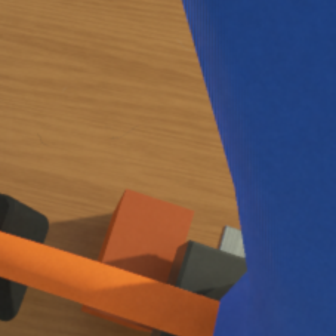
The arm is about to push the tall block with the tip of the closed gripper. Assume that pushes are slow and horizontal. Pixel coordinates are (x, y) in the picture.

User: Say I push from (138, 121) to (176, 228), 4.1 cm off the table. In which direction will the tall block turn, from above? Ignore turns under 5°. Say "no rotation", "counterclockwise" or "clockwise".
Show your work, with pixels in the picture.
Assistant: In the picture, it goes mostly down.
The center of mass is at (132, 265).
The push's line passes right of the center of mass.
Pushing down, right of the center of mass, turns it clockwise.
Answer: clockwise
